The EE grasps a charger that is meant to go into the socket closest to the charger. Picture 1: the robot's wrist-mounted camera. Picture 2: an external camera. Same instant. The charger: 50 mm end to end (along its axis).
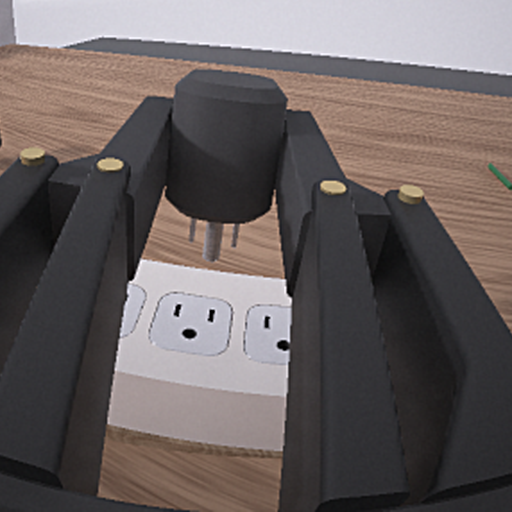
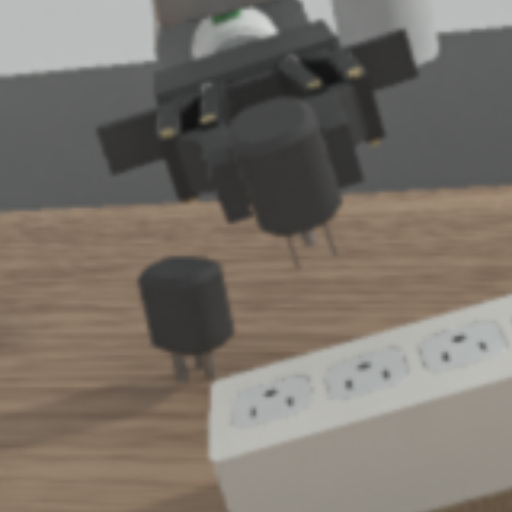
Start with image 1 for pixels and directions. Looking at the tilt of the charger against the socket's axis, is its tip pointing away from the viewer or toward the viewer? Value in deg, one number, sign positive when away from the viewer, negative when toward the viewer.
-8
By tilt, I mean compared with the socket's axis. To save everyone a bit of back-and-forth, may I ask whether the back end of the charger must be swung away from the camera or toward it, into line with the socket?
Toward
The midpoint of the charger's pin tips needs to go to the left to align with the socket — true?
Yes
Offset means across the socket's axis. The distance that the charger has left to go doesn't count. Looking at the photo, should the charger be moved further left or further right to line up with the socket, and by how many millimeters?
Further left, 4 mm
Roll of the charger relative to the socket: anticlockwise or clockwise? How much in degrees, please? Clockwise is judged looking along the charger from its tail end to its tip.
Anticlockwise, 4 degrees
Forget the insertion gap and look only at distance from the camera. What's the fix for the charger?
Move it away from the camera.
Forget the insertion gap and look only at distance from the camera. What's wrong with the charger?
Too close to the camera.
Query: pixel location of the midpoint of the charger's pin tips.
(211, 248)
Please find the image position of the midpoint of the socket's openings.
(192, 322)
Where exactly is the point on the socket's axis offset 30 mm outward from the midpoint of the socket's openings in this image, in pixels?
(197, 259)
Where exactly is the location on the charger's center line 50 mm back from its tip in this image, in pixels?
(232, 79)
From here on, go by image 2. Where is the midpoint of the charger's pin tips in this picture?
(313, 252)
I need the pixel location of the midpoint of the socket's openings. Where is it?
(366, 373)
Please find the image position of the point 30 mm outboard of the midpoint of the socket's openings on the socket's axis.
(341, 294)
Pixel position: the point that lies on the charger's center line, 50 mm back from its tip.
(269, 120)
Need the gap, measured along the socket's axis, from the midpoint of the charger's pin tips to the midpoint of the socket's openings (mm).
43 mm
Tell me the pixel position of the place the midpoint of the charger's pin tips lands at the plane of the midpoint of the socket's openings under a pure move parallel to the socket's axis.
(348, 365)
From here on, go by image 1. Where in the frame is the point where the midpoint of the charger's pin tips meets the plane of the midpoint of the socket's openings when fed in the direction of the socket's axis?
(202, 344)
